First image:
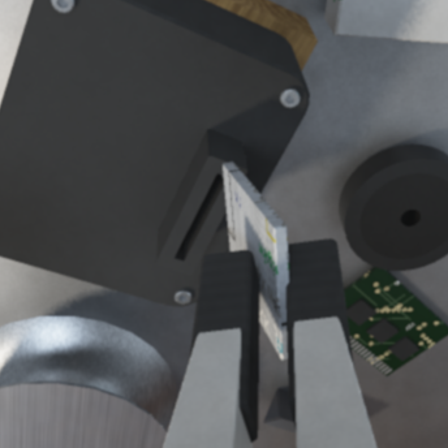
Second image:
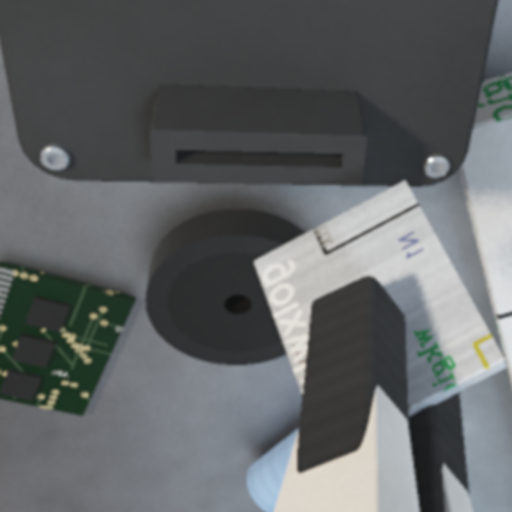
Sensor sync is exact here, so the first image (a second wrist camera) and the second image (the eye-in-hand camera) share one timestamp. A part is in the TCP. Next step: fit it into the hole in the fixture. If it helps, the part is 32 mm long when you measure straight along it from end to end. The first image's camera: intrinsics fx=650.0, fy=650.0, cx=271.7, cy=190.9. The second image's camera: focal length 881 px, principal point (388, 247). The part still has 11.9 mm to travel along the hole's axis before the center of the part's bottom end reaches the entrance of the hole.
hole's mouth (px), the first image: (200, 219)
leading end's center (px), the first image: (232, 218)
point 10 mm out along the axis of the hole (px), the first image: (200, 245)
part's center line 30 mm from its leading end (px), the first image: (280, 290)
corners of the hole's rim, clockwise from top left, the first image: (217, 173), (227, 177), (184, 261), (173, 258)
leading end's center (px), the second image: (331, 224)
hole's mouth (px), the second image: (260, 158)
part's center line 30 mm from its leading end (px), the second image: (410, 396)
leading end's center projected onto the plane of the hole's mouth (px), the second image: (326, 174)
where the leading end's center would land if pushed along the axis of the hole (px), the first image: (229, 187)

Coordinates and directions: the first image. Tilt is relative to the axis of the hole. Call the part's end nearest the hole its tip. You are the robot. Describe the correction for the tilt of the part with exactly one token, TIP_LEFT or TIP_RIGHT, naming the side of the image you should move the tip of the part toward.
TIP_RIGHT

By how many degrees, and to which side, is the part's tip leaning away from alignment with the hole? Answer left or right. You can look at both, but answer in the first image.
12.1 degrees, left

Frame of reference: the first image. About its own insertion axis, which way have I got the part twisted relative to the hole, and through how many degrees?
Counterclockwise, through 27.7 degrees.

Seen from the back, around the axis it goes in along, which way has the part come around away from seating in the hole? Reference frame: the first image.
Counterclockwise

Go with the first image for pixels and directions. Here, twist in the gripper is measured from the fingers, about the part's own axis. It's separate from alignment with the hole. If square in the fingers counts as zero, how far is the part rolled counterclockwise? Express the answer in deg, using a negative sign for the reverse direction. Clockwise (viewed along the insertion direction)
-6.5

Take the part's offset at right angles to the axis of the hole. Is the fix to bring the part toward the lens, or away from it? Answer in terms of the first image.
Away from the lens, 8 mm.

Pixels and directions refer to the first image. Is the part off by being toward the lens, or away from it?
Toward the lens, 8 mm.

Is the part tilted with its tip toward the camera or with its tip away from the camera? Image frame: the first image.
It's tilted 10.5° with its tip away from the camera.

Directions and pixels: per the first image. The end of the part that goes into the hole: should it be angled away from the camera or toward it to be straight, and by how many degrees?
Toward the camera, 10.5°

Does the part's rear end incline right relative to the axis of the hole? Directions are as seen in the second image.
yes

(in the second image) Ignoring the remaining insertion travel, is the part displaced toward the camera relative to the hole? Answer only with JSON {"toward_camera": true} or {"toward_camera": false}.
{"toward_camera": false}
